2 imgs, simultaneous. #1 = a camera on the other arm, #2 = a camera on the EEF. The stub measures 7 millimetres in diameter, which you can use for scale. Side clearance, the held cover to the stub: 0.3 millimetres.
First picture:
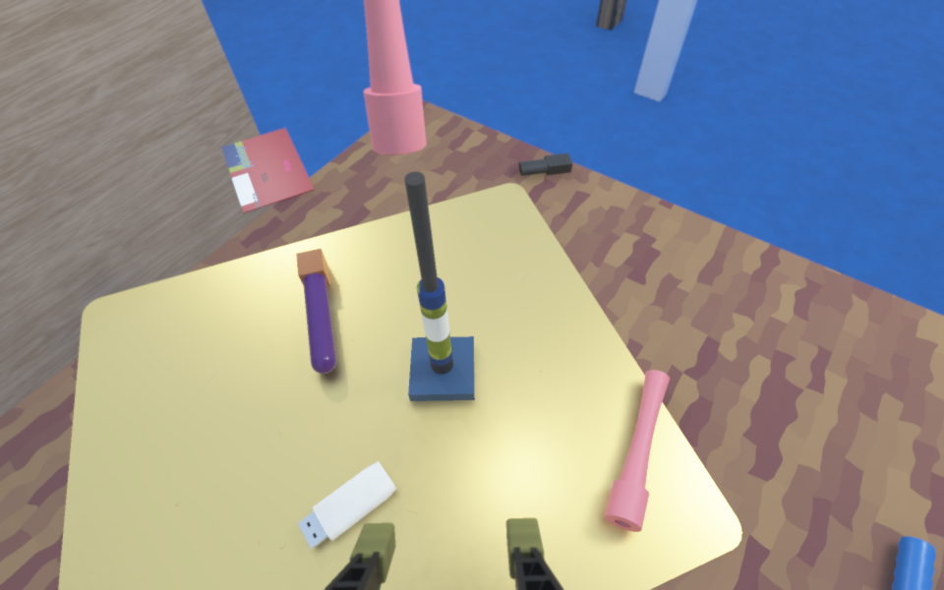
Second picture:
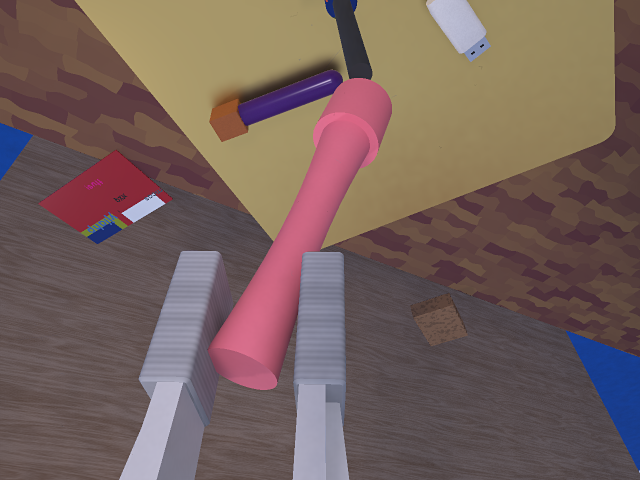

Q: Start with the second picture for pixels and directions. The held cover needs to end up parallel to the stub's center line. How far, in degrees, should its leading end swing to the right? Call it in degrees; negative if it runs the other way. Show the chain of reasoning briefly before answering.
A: Leading end at [361, 106]
50 mm back along its center line: [304, 231]
If it were straight, that would be at [391, 229]
The difference has a component of 85.5 px to the left
At about 4.82 px/mm, that's 85.5 / 4.82 = 17.7 mm
Its back end leans asin(17.7 / 50) = 21° that way, so its leading end points to the right
Final answer: -21

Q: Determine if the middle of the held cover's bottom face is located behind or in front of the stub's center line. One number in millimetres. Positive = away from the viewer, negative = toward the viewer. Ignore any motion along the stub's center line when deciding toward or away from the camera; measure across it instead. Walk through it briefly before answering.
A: The second picture: leading end at [361, 106], stub at [360, 74]
The first picture: leading end at [399, 146], stub at [414, 178]
Let g be the gap along the axis, d the offset away from the second picture's camera, and s the offset to the right in the second picture
s ≈ -2.0 mm
In the second picture it looks 8.2 mm out along the axis: 0.44 g + 0.9 d + 0.01 s = 8.2
In the first picture it looks 10.4 mm out along the axis: 0.76 g - 0.03 d - 0.65 s = 10.4
Solving: g = 12.1 mm, d = 3.2 mm
Final answer: 3.2
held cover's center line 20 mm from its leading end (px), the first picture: [391, 80]
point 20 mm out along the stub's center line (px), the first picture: [407, 128]
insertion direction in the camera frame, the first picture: [0.02, 0.57, 0.82]
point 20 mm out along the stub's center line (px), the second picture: [369, 108]
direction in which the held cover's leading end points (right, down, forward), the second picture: [0.30, -0.71, 0.63]
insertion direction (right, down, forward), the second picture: [-0.06, -0.71, 0.70]
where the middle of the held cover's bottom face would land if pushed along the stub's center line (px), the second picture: [356, 86]
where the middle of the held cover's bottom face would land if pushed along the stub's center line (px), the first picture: [404, 176]

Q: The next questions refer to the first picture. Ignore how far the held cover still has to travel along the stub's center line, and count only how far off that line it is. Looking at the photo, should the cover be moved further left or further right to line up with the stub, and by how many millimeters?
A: Further right, 3.3 mm
